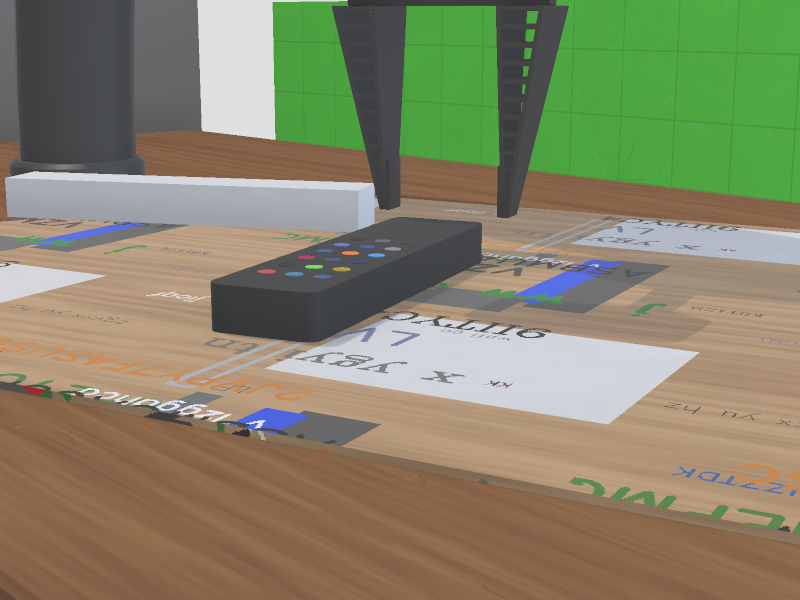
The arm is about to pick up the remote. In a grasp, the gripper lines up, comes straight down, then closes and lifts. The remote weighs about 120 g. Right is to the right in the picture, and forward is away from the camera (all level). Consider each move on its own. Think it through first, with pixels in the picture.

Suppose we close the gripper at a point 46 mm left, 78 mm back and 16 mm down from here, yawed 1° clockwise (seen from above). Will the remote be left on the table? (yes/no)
Open fingertips: (289, 270) and (405, 282)
Their height above the table: 5 mm
Way in: a finger hits the remote at (411, 250).
Answer: yes

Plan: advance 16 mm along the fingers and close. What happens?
Open fingertips: (395, 240) and (500, 248)
Their height above the table: 5 mm
Way in: clear.
The fingers overlap it by 13 mm from their tips.
They meet a corner or a slope.
That's too steep for friction to hold.
Answer: It slips out as the fingers close.
